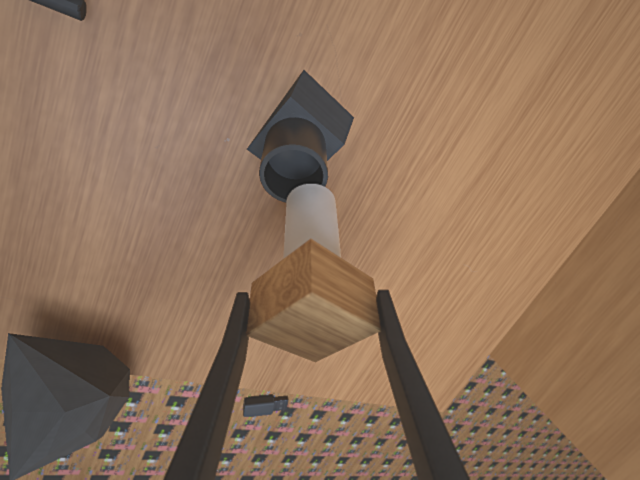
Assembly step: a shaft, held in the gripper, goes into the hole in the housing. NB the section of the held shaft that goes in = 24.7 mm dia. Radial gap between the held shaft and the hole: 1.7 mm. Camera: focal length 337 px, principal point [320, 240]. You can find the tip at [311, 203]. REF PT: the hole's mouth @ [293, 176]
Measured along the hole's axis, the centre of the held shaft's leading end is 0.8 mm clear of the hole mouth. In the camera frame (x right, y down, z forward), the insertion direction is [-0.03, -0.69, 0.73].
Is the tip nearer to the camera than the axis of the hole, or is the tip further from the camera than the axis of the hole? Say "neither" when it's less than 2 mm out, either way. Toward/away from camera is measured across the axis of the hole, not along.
Further
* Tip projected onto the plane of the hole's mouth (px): [311, 202]
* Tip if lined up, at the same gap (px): [293, 177]
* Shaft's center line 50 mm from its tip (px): [312, 284]
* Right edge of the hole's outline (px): [323, 177]
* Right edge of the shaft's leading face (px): [335, 204]
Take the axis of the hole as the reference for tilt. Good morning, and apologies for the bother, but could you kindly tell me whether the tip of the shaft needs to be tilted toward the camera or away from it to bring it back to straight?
Away
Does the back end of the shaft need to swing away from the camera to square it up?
No
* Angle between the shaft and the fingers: 2.8 degrees
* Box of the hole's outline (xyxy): [264, 149, 323, 200]
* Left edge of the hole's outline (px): [264, 175]
